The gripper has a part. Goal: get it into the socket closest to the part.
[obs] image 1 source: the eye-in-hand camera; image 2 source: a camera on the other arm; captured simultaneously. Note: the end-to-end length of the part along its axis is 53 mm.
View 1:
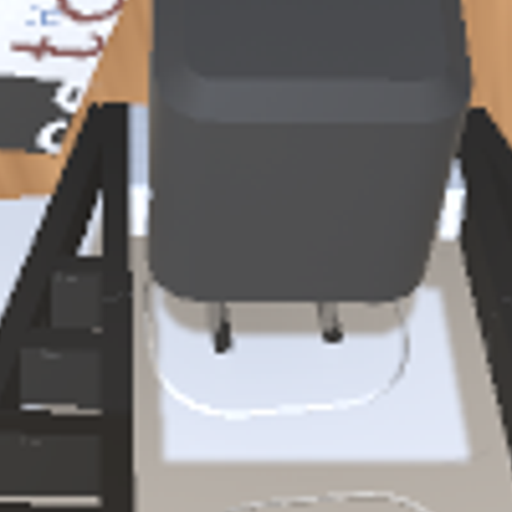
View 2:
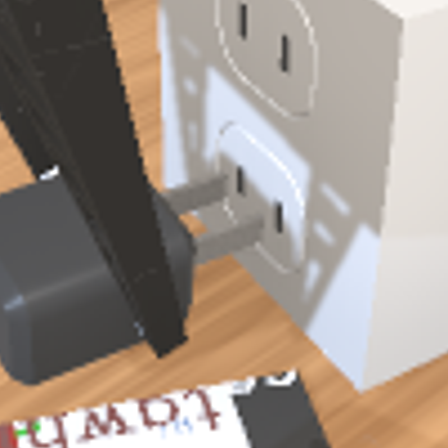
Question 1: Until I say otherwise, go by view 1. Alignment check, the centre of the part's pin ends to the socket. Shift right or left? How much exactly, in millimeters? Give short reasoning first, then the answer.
Leading end at [268, 308], socket at [274, 321]
Gap along the axis ≈ 4.3 mm
Pushed straight in, it lands at [265, 329]
Its miss has a component of 7.3 px left
Scale that way ≈ 8.7 px/mm
Offset = 7.3 / 8.7 = 0.8 mm
Answer: right, 0.8 mm

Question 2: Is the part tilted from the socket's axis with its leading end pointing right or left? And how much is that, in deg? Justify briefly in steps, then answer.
Leading end at [268, 308]
50 mm back along its center line: [308, 19]
If it were straight, that would be at [308, 15]
The difference has a component of 0.7 px right
At about 10.87 px/mm, that's 0.7 / 10.87 = 0.1 mm
Its back end leans asin(0.1 / 50) = 0° that way
Answer: 0 deg

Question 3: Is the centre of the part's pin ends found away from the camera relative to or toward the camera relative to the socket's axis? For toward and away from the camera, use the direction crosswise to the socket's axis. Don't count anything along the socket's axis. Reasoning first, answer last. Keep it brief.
View 1: leading end at [268, 308], socket at [274, 321]
View 2: leading end at [243, 205], socket at [259, 198]
Let g be the gap along the axis, d the offset away from view 1's camera, and s the offset to the right in view 1
s ≈ -0.8 mm
In view 1 it looks 1.3 mm out along the axis: 0.54 g + 0.84 d = 1.3
In view 2 it looks 3.2 mm out along the axis: 0.9 g + 0.38 d + 0.23 s = 3.2
Solving: g = 4.3 mm, d = -1.2 mm
Answer: toward

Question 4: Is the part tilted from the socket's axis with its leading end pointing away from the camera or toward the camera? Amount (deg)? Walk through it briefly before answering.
Leading end at [268, 308]
50 mm back along its center line: [308, 19]
If it were straight, that would be at [308, 15]
The difference has a component of 3.4 px toward the camera
At about 8.04 px/mm, that's 3.4 / 8.04 = 0.4 mm
Its back end leans asin(0.4 / 50) = 0° that way
Answer: 0 deg

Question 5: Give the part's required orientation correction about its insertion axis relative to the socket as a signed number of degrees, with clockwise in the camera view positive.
-7°

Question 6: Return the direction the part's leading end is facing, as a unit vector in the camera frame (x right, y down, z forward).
[0.02, 0.60, 0.80]

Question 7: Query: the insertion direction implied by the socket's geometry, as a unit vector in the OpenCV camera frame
[0.02, 0.61, 0.79]

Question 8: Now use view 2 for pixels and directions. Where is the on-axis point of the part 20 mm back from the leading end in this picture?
[148, 239]

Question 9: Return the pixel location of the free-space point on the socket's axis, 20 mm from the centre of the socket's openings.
[166, 233]

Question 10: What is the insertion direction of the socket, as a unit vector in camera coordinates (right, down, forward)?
[0.89, -0.36, 0.30]

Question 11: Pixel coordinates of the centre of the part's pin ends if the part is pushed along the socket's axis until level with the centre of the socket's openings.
[263, 197]
